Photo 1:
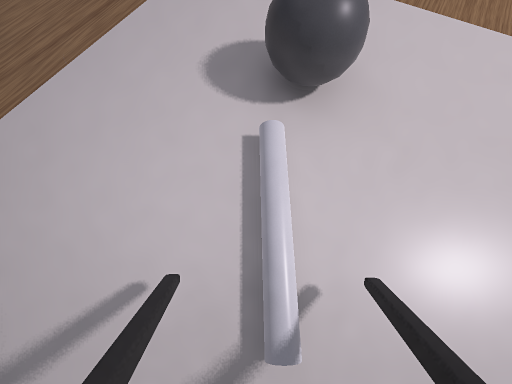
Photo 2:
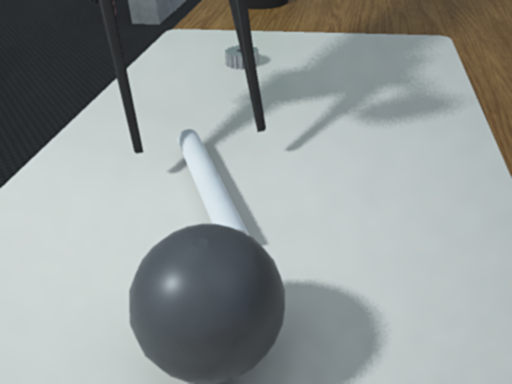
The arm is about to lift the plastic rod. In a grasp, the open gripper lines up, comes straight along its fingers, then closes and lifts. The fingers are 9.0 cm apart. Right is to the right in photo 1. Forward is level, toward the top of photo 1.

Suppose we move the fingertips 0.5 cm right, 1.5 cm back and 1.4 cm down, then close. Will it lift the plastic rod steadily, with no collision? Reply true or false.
true

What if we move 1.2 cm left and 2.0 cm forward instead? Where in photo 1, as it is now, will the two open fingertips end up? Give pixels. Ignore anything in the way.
(161, 238) and (334, 241)

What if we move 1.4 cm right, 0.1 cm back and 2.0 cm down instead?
(214, 282) and (374, 285)

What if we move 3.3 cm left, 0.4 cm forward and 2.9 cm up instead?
(73, 262) and (309, 266)
